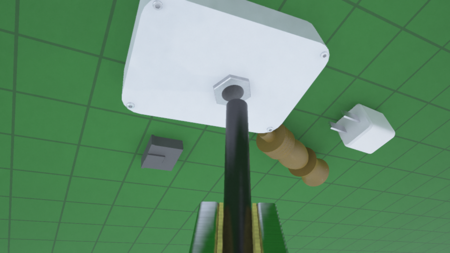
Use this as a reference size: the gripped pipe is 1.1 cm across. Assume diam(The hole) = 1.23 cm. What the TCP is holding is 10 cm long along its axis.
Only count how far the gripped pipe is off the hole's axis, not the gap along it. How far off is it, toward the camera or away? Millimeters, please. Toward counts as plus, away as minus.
+2.8 mm
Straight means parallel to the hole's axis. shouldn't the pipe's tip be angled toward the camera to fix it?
yes
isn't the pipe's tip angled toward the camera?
no
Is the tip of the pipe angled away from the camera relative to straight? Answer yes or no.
yes
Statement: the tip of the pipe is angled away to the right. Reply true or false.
true
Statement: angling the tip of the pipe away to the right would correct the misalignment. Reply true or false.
false
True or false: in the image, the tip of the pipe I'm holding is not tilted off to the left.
True
